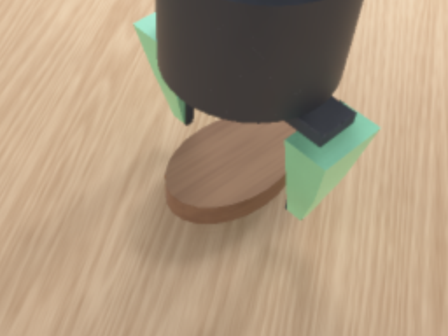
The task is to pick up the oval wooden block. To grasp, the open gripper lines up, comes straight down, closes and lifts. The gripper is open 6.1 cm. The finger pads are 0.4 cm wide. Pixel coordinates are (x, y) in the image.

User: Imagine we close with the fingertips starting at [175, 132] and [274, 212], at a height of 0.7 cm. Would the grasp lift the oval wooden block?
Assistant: Yes.
